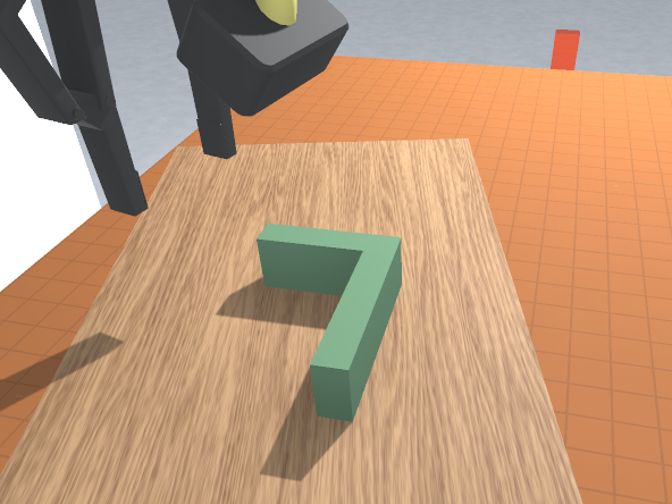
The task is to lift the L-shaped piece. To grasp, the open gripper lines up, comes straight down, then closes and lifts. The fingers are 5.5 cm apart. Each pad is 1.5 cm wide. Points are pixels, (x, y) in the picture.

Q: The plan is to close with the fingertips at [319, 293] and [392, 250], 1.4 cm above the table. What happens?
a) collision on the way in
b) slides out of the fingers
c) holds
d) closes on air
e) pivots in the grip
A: c
